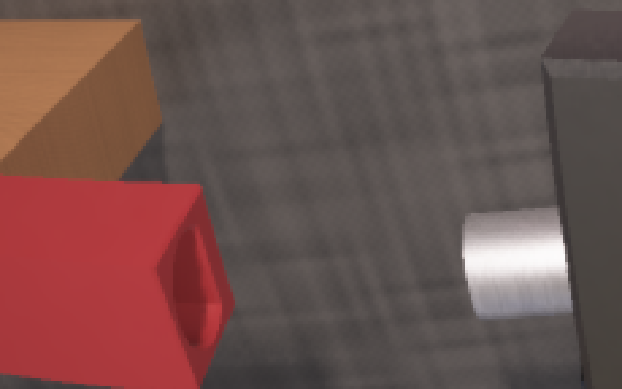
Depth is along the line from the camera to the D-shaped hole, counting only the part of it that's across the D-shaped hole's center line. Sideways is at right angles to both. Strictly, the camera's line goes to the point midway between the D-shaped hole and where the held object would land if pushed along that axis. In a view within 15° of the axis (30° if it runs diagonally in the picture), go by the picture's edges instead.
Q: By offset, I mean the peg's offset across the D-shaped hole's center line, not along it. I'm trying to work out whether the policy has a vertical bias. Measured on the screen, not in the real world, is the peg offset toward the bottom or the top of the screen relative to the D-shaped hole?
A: Top
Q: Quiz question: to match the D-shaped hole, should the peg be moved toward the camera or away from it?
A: Toward it
